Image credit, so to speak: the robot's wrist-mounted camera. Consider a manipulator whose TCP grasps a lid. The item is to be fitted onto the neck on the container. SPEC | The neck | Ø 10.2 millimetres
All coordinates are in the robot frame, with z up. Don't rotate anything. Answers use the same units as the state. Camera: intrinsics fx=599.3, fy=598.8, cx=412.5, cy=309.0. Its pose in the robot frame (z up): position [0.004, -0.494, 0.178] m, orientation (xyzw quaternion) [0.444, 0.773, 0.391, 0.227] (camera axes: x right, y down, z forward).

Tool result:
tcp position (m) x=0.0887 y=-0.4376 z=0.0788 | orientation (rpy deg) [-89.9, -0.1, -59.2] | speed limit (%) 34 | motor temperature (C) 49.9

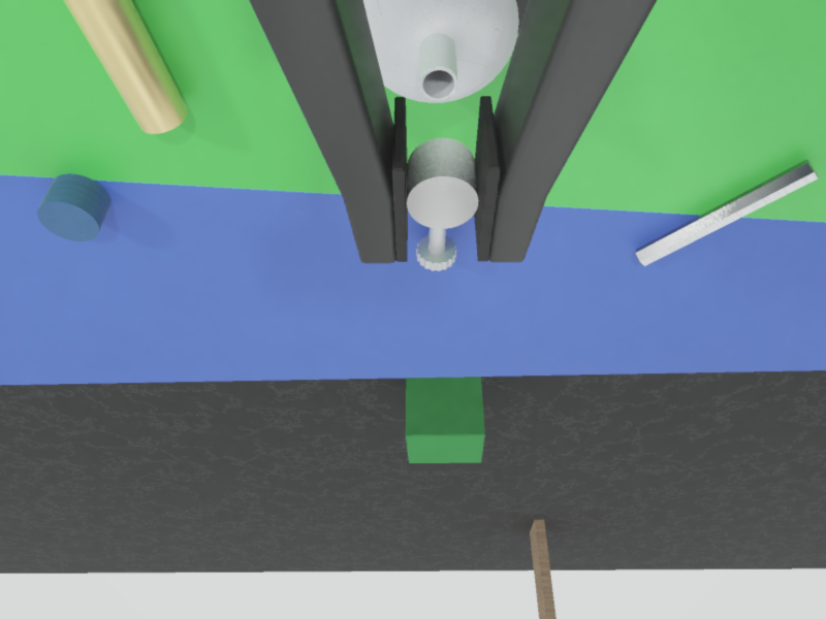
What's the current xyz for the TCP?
x=0.0887 y=-0.4376 z=0.0788
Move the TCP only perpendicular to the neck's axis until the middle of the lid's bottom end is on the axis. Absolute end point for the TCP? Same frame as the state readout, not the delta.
x=0.0889 y=-0.4373 z=0.0788
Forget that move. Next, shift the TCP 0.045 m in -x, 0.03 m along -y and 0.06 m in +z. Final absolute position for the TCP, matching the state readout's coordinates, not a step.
x=0.0437 y=-0.4676 z=0.1388
